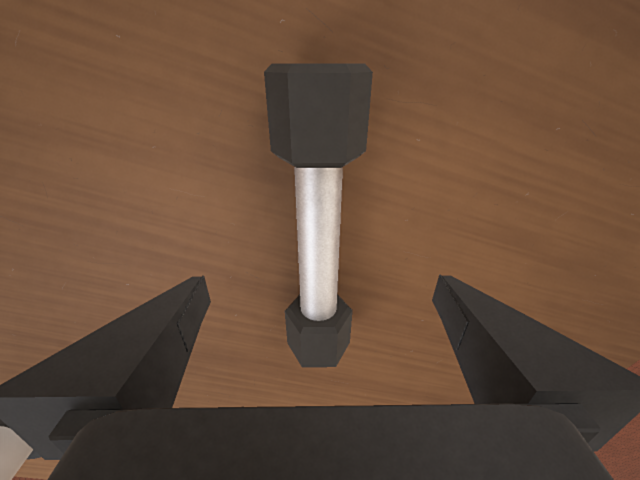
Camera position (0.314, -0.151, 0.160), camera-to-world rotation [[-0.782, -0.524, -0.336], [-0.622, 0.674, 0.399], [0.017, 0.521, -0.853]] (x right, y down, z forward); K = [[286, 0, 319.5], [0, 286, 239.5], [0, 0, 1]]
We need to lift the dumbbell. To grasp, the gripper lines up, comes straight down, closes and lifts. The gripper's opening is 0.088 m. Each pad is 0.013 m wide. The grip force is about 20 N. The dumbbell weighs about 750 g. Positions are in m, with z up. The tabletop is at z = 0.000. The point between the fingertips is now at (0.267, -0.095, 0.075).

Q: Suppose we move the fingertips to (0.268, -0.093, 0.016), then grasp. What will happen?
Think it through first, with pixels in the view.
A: Open fingertips: (236, 219) and (392, 219)
Their height above the table: 0.016 m
Way in: clear.
The fingers overlap it by 0.016 m from their tips.
Width at the pads: 0.024 m
Once gripped, the pads press on it head-on.
Weight: about 750 g
Center of mass: (318, 244), 0.014 m horizontally from the middle of where it's gripped
The pads can hold that.
Answer: It's held firmly, and lifts cleanly.
